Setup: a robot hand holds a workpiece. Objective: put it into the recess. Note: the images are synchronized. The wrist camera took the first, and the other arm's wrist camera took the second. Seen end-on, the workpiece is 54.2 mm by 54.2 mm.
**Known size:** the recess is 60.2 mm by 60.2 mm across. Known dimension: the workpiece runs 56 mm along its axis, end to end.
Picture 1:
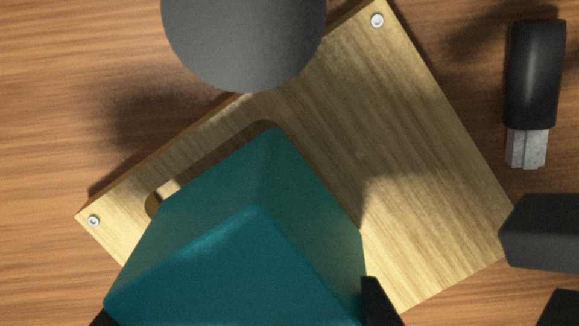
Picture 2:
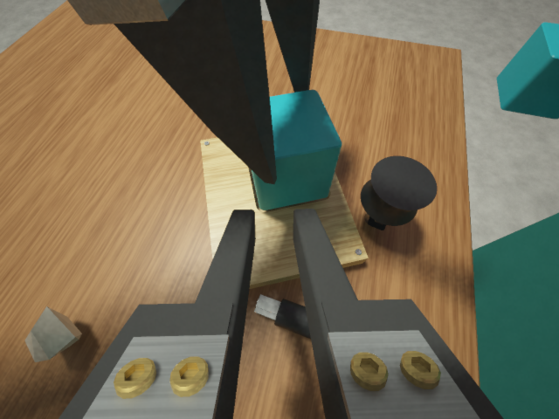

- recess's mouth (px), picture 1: [251, 221]
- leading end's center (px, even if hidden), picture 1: [261, 221]
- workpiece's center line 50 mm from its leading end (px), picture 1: [242, 313]
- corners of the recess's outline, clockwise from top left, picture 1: [136, 203], [268, 111], [364, 238], [237, 313]
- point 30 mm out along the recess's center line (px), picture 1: [243, 266]
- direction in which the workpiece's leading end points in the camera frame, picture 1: [0.06, -0.40, 0.91]
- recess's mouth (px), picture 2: [286, 174]
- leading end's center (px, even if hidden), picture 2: [287, 176]
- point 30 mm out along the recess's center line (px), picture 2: [287, 150]
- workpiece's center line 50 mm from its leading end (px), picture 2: [287, 128]
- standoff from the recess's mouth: 3 mm
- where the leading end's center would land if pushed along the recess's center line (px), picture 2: [287, 178]
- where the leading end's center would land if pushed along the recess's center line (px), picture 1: [262, 216]
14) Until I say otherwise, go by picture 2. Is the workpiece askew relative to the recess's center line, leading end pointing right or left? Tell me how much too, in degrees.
right, 1 degree
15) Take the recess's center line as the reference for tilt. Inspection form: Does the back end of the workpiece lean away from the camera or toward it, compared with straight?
The back end leans 3° away from the camera.
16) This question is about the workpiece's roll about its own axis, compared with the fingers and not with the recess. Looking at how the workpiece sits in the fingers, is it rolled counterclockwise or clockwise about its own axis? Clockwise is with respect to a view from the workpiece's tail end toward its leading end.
counterclockwise
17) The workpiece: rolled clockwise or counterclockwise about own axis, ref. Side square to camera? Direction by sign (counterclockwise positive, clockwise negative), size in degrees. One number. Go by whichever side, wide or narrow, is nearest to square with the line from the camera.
14
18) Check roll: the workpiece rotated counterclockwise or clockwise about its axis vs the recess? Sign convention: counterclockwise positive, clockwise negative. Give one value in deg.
0
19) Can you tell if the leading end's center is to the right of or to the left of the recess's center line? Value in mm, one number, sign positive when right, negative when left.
0
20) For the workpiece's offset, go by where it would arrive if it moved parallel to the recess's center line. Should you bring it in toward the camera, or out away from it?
Out away from it
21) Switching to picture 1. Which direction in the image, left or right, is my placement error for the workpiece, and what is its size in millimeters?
Right, 4 mm
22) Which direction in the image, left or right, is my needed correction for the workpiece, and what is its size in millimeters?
Left, 4 mm
